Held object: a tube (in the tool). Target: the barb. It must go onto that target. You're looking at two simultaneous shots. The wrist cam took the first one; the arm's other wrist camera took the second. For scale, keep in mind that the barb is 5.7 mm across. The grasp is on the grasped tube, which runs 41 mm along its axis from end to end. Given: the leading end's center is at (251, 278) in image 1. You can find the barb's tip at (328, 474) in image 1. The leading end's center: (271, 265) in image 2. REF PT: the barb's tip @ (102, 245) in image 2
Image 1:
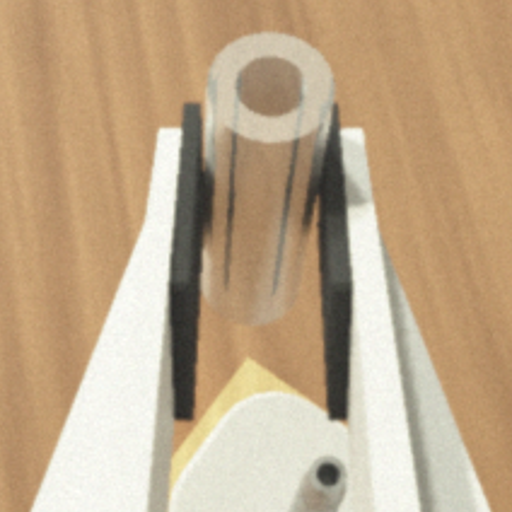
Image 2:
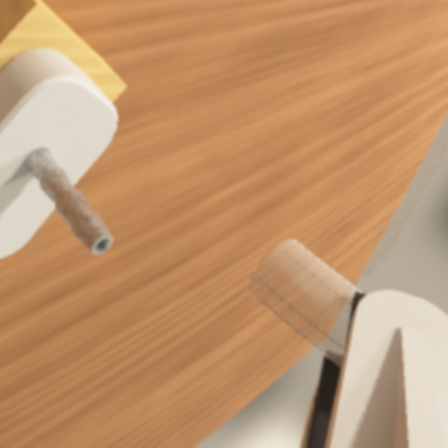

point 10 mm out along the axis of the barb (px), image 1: (339, 446)
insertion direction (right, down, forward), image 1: [-0.09, 0.56, 0.82]
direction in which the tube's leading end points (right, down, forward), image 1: [-0.05, 0.56, 0.83]
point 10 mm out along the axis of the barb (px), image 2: (138, 288)
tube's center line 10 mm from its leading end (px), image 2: (320, 305)
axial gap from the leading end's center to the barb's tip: 2.22 cm
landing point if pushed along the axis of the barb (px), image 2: (181, 178)
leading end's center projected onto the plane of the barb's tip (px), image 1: (235, 354)
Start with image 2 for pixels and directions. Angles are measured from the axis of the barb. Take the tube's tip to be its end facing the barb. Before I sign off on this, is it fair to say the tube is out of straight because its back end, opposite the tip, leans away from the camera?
No
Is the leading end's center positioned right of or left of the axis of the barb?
right
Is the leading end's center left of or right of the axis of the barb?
right
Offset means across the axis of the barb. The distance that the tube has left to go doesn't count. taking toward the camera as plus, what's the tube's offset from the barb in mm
-1.5 mm
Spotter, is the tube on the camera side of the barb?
No
